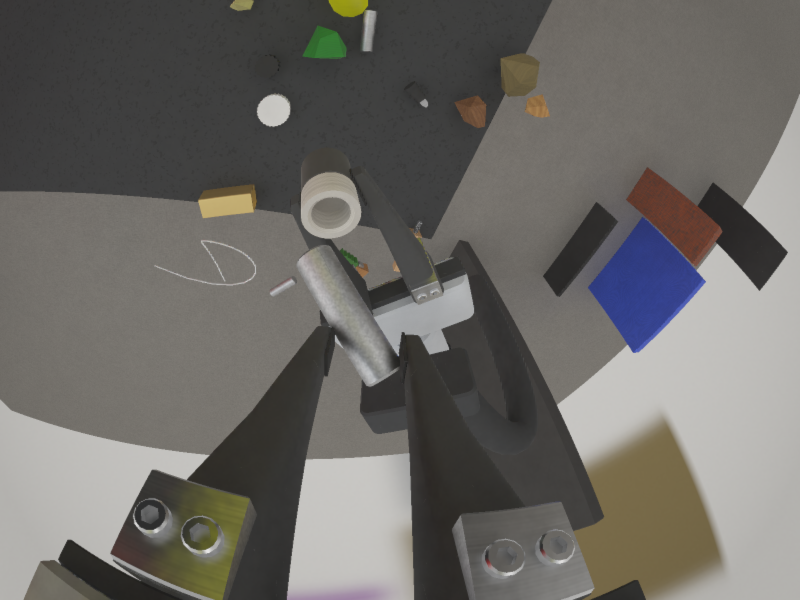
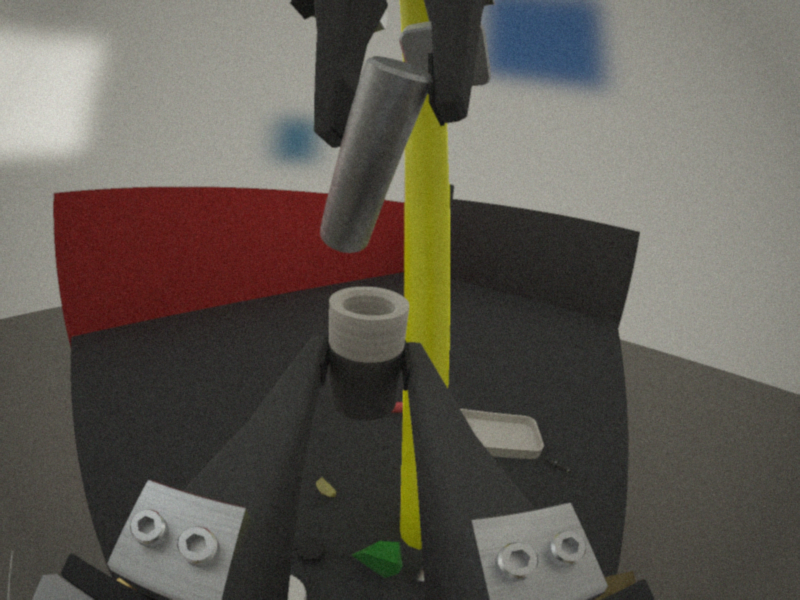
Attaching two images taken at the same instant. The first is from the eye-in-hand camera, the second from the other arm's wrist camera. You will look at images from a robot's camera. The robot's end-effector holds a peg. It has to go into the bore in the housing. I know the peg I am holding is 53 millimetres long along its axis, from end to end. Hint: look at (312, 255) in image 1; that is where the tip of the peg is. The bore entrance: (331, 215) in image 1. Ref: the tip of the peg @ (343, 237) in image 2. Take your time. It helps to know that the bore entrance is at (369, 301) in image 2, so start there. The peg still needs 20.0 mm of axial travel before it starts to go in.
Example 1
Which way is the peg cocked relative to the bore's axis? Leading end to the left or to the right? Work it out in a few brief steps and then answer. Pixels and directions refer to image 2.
Leading end at (343, 237)
50 mm back along its center line: (397, 76)
If it were straight, that would be at (358, 72)
The difference has a component of 38.4 px to the right
At about 3.98 px/mm, that's 38.4 / 3.98 = 9.6 mm
Its rear end leans asin(9.6 / 50) = 11° that way, so its leading end points to the left
Answer: left
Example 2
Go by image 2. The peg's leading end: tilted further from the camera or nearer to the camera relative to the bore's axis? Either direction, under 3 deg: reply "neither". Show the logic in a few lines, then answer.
If it were straight, the peg would be seen about 77° from end-on
It's seen about 49° from end-on
Its rear end leans 77 - 49 = 28° nearer to the camera, so its leading end points further from the camera
Answer: further
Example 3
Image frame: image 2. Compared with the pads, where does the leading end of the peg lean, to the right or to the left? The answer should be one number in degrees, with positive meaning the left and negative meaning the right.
+37
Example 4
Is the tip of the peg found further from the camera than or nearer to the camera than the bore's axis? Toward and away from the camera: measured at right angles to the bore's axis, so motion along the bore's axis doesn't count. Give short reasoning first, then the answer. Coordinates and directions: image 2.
Image 2: leading end at (343, 237), bore at (369, 301)
Image 1: leading end at (312, 255), bore at (331, 215)
Let g be the gap along the axis, d the offset away from image 2's camera, and s the offset to the right in image 2
s ≈ -9.1 mm
In image 2 it looks 18.8 mm out along the axis: 0.91 g + 0.4 d + 0.02 s = 18.8
In image 1 it looks 13.8 mm out along the axis: 0.62 g - 0.73 d - 0.3 s = 13.8
Solving: g = 20.0 mm, d = 1.9 mm
Answer: further
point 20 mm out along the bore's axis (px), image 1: (335, 248)
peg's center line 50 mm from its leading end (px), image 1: (382, 370)
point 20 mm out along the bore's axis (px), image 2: (374, 240)
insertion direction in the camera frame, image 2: [-0.10, 0.92, 0.38]
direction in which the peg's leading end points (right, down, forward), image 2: [-0.32, 0.59, 0.74]
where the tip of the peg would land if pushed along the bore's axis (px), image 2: (341, 297)
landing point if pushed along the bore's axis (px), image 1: (310, 222)
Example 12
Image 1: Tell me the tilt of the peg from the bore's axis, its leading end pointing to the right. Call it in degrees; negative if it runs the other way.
-22
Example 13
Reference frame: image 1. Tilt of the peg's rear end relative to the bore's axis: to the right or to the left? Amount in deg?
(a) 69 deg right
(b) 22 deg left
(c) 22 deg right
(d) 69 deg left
c
